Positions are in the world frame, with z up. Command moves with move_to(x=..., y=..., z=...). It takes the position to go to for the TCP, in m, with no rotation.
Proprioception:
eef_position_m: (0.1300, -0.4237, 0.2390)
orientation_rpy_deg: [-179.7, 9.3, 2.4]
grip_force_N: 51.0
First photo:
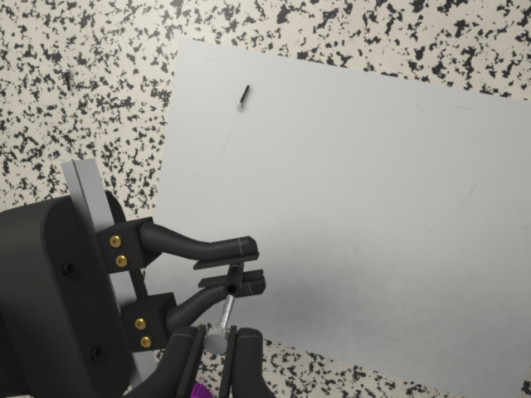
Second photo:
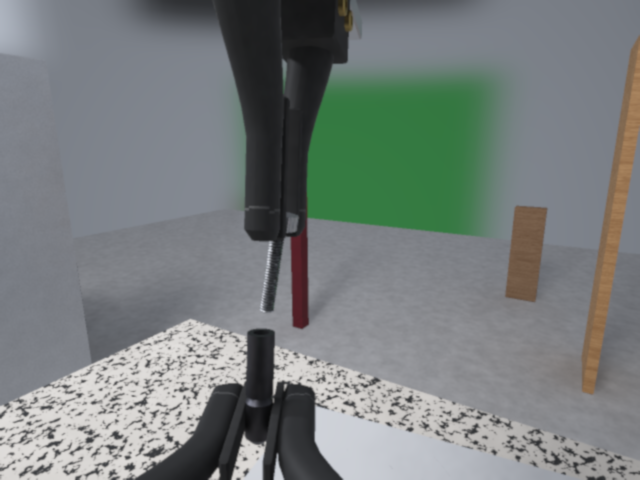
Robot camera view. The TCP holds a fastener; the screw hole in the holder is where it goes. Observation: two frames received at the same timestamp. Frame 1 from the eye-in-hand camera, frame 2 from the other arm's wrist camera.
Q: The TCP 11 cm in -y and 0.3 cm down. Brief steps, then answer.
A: Now at (0.1300, -0.4237, 0.2390)
Move by (0.0000, -0.1100, -0.0030)
x: 0.1300 + 0.0000 = 0.1300
y: -0.4237 - 0.1100 = -0.5337
z: 0.2390 - 0.0030 = 0.2360
Answer: move_to(x=0.1300, y=-0.5337, z=0.2360)
